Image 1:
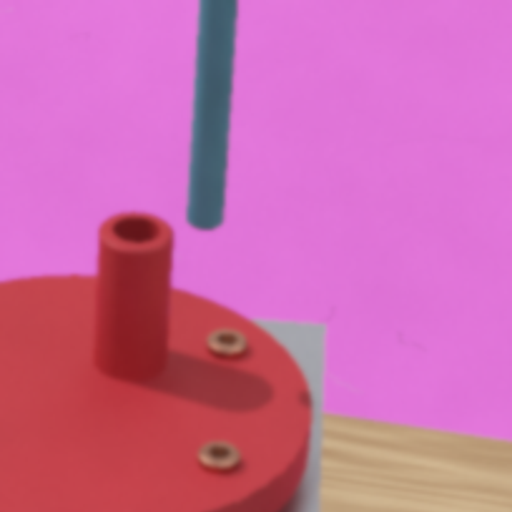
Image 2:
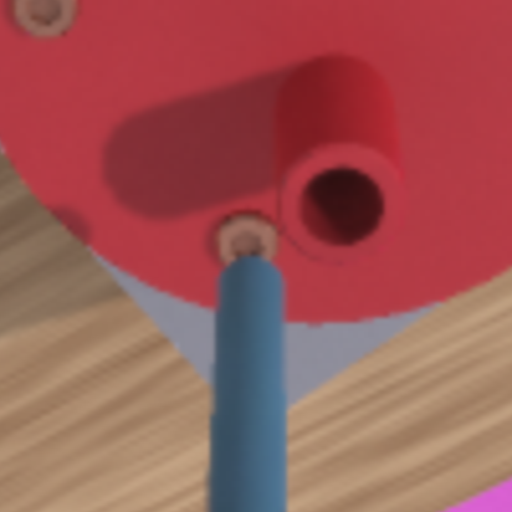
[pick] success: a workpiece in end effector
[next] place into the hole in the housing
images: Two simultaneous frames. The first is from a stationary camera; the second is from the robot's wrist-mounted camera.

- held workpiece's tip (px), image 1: (204, 222)
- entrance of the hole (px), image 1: (136, 229)
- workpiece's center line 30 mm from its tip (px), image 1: (217, 23)
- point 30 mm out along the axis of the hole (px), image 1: (146, 31)
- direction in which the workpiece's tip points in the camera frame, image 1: [-0.09, 0.78, 0.62]
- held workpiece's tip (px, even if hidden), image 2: (250, 284)
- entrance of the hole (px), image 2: (341, 206)
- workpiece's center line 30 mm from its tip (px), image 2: (247, 472)
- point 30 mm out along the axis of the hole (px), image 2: (354, 383)
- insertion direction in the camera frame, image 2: [0.04, -0.49, 0.87]
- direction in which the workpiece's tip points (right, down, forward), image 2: [0.04, -0.49, 0.87]
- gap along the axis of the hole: 1.8 mm
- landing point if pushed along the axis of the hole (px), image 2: (250, 274)
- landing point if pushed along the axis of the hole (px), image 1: (204, 234)
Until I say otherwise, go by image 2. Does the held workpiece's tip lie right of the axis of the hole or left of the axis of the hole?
left
